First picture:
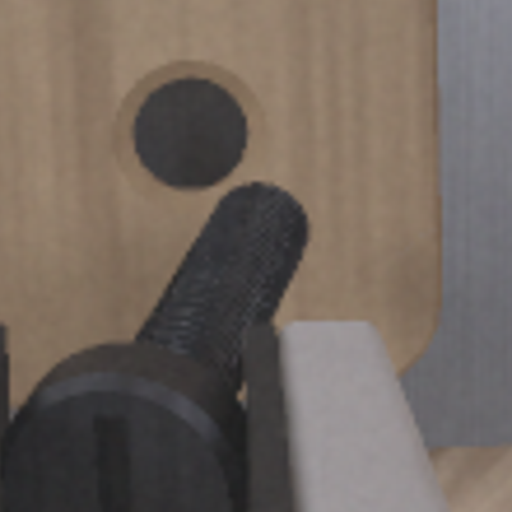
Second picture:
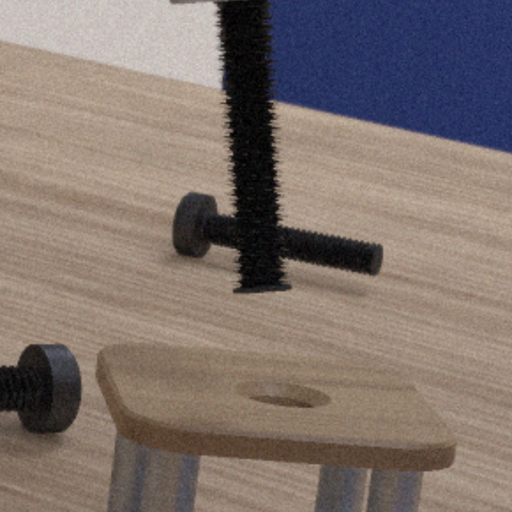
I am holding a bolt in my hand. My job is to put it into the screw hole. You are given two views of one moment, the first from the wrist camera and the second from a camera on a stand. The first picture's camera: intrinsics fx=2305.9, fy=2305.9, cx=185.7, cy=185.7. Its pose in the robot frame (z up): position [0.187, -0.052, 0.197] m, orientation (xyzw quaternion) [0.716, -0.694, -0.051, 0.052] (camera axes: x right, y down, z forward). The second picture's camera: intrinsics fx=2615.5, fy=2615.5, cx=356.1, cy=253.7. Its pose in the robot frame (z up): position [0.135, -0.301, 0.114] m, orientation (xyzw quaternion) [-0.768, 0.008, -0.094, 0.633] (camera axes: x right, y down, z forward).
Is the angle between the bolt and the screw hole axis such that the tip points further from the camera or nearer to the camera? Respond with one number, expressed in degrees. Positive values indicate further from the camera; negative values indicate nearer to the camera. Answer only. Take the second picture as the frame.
-10

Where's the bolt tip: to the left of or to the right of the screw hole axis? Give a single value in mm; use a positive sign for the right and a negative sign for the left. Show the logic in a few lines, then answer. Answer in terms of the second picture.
Tip at (262, 292), screw hole at (282, 394)
Gap along the axis ≈ 10.8 mm
Pushed straight in, it lands at (248, 401)
Its miss has a component of 33.5 px to the left
Scale that way ≈ 10.24 px/mm
Offset = 33.5 / 10.24 = 3.3 mm
Answer: -3.3

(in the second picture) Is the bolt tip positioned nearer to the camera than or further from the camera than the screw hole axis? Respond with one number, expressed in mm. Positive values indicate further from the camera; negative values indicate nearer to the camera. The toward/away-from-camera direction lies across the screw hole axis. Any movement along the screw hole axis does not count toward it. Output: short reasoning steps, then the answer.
Tip at (262, 292), screw hole at (282, 394)
Gap along the axis ≈ 10.8 mm
Pushed straight in, it lands at (248, 401)
Its miss has a component of 11.4 px nearer to the camera
Scale that way ≈ 2.44 px/mm
Offset = 11.4 / 2.44 = 4.7 mm
Answer: -4.7

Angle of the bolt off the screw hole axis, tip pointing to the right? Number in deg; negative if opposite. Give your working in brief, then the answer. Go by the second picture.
Tip at (262, 292)
20 mm back along its center line: (248, 84)
If it were straight, that would be at (289, 86)
The difference has a component of 41.7 px to the left
At about 10.5 px/mm, that's 41.7 / 10.5 = 4.0 mm
Its back end leans asin(4.0 / 20) = 12° that way, so its tip points to the right
Answer: +12
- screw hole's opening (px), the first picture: (190, 137)
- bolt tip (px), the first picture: (260, 228)
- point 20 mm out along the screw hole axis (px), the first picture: (191, 183)
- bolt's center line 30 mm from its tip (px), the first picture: (148, 436)
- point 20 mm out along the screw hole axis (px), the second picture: (309, 195)
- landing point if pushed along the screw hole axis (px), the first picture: (255, 200)

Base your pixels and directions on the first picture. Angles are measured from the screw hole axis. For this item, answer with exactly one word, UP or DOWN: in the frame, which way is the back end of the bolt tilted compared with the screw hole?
DOWN

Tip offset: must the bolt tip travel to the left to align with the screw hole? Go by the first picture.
yes

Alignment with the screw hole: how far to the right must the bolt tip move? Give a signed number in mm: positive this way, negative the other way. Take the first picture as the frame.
-4.1
